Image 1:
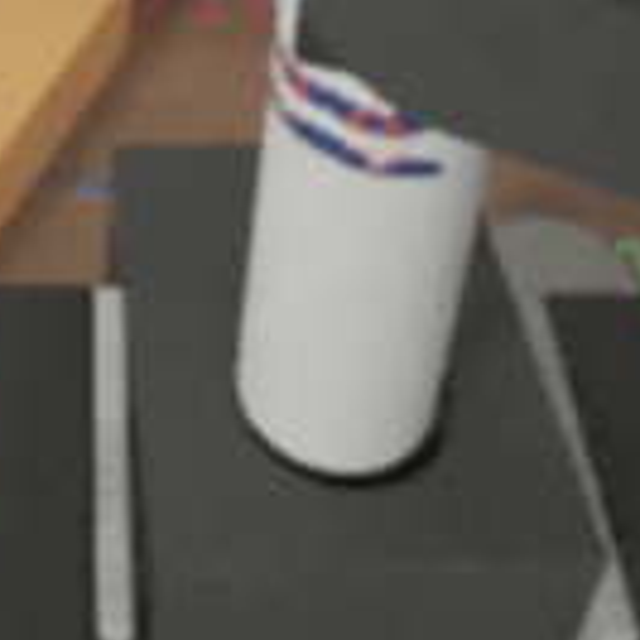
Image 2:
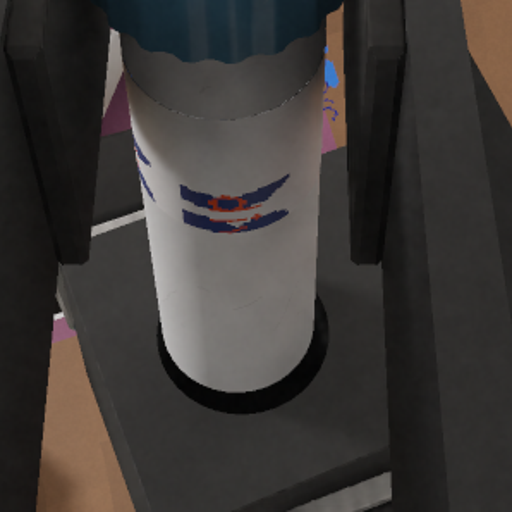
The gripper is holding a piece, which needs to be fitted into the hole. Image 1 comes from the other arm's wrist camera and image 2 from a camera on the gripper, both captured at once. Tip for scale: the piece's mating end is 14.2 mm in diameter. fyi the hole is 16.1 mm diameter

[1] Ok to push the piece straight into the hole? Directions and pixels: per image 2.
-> Yes. It's lined up and straight, so guide it straight in.
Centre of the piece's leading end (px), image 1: x=333, y=393
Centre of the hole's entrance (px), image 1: x=342, y=391
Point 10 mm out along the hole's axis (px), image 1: x=358, y=300
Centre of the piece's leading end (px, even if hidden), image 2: x=238, y=325
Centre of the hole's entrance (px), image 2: x=243, y=331
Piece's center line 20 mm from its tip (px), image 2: x=232, y=214
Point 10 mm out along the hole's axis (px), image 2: x=240, y=280
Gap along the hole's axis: 0.1 mm
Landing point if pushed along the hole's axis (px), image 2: x=238, y=325
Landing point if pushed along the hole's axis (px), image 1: x=333, y=394
